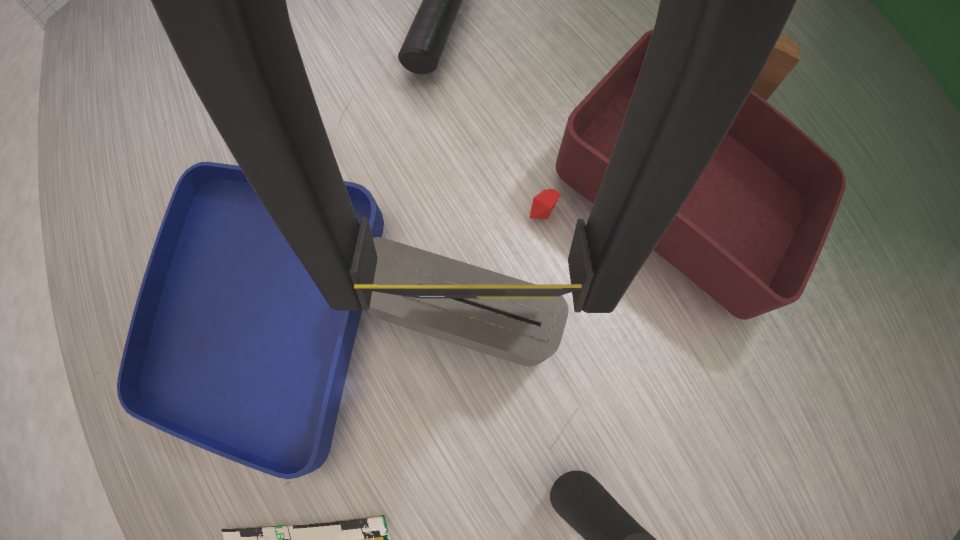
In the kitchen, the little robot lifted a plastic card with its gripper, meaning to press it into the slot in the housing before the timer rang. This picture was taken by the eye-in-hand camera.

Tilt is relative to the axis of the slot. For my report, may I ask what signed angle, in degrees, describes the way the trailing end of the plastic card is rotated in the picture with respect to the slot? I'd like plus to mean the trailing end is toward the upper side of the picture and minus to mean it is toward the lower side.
-11°
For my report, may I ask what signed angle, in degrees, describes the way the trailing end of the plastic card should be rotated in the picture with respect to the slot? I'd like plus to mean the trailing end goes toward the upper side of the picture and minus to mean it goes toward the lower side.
+11°
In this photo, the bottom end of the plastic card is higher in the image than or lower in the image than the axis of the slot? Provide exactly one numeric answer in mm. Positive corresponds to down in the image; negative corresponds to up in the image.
-2
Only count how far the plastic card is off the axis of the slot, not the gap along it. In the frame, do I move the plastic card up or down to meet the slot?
down
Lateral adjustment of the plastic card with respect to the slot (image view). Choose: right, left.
Left
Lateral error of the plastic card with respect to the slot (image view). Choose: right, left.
Right
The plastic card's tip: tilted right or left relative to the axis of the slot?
Right
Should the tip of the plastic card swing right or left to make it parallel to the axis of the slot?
Left
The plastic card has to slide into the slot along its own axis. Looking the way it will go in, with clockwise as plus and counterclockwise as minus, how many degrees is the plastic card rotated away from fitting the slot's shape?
-17°
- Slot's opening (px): [478, 305]
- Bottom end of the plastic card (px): [486, 297]
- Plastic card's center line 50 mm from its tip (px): [477, 292]
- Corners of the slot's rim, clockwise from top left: [420, 284], [539, 322], [538, 325], [418, 288]
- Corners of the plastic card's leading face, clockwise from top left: [424, 296], [548, 296], [548, 298], [424, 298]
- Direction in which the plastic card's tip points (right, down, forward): [0.06, 0.09, 0.99]
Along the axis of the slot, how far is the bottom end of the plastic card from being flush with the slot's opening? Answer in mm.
Can't tell exactly when looking along the axis: roughly 0 to 19 mm. A side view would help.
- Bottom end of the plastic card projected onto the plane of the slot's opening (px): [485, 300]
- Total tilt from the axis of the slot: 11 degrees
